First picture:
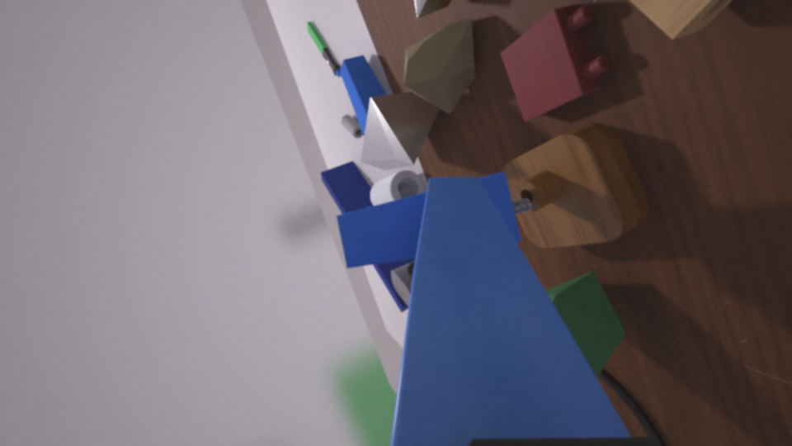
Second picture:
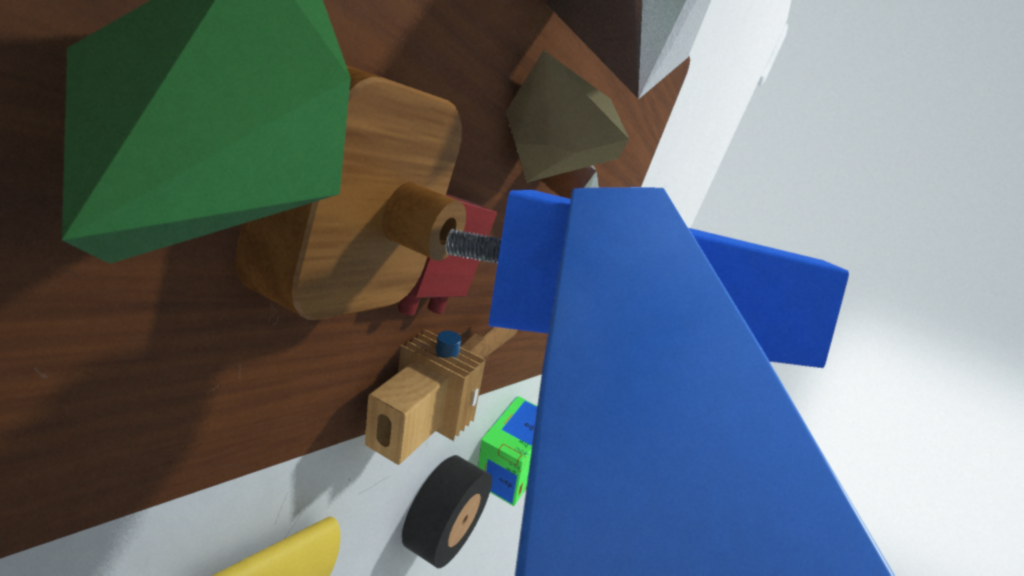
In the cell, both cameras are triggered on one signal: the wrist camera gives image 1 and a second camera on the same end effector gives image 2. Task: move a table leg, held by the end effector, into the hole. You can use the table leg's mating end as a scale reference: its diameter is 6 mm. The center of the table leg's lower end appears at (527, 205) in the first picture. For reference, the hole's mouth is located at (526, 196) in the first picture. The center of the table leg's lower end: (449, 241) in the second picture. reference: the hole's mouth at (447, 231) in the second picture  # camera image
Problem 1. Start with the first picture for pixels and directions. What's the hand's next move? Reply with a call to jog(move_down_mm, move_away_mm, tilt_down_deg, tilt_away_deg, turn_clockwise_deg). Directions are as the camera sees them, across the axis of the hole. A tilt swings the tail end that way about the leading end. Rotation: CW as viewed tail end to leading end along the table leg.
jog(-3.2, 1.0, 14, -8, 0)
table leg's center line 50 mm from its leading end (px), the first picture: (414, 228)
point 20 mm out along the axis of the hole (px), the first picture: (491, 214)
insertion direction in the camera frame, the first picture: [0.85, -0.40, 0.35]
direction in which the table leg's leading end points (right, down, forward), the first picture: [0.96, -0.20, 0.18]
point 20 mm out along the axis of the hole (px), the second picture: (523, 263)
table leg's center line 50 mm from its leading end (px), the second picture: (676, 284)
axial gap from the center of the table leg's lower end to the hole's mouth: 2.8 mm
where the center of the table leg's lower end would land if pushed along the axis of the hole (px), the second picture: (439, 237)
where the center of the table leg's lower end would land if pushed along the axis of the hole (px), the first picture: (531, 202)
